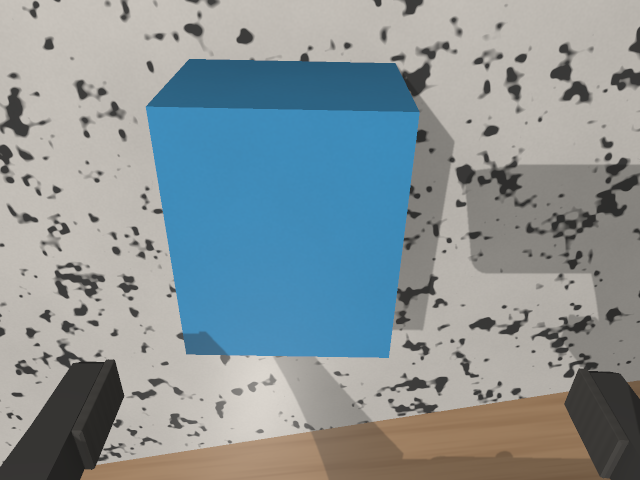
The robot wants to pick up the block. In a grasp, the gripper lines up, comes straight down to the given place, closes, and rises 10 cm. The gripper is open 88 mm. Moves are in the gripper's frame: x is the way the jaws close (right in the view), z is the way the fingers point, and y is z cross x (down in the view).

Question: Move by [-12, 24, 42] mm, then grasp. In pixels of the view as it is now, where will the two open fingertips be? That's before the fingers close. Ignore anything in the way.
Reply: [141, 324] and [446, 330]

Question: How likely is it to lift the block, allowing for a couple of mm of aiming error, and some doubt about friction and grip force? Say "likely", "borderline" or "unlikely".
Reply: borderline

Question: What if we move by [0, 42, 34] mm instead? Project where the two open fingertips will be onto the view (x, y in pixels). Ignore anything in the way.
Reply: [184, 390] and [483, 396]
